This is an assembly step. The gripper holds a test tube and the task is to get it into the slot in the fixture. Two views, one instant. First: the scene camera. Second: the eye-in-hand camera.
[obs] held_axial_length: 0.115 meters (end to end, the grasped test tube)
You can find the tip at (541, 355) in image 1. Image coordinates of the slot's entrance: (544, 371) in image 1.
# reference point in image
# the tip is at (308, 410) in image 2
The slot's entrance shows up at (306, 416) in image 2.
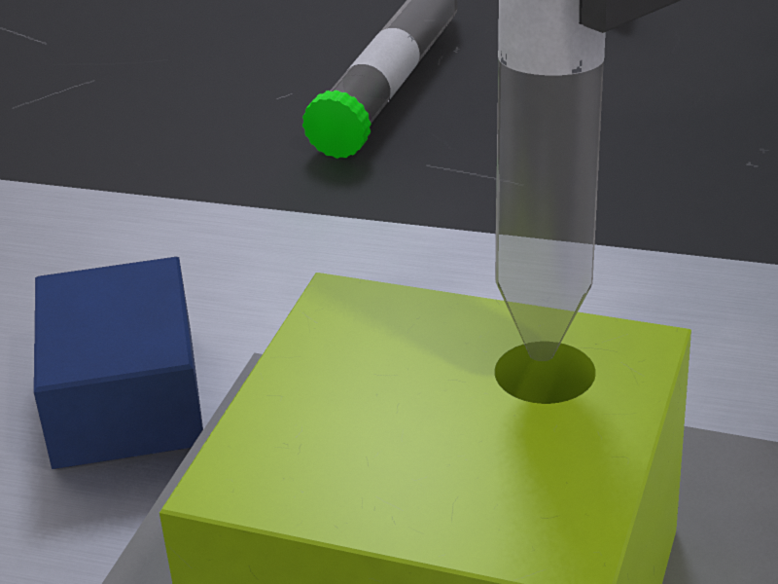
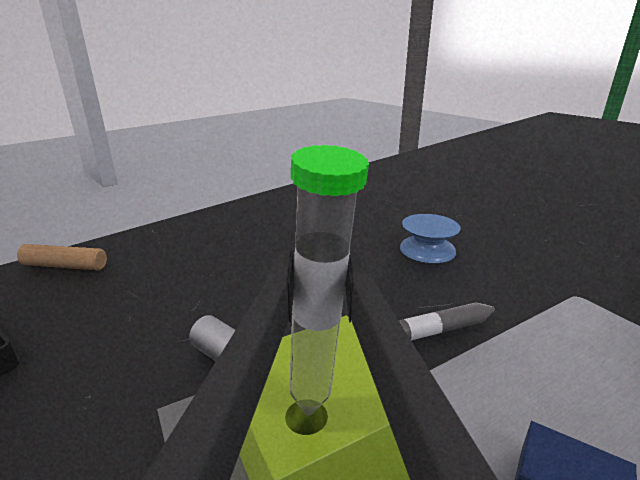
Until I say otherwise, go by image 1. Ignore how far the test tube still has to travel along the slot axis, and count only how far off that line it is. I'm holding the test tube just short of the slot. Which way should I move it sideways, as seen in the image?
Right.

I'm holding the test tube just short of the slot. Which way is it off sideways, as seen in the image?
Left.

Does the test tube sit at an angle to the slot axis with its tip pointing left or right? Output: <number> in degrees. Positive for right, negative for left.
-1

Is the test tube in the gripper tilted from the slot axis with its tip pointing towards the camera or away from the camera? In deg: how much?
towards, 7 degrees

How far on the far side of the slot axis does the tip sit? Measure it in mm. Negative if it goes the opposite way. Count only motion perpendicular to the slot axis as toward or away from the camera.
0.6
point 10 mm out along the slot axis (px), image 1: (545, 327)
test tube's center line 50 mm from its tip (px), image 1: (549, 96)
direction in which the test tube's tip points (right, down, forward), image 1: [0.02, 0.88, 0.47]
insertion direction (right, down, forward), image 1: [0.05, 0.82, 0.57]
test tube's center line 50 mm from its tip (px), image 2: (315, 326)
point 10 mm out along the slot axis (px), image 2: (306, 399)
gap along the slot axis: 3.4 mm
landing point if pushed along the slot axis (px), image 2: (308, 416)
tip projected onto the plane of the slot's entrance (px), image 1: (541, 369)
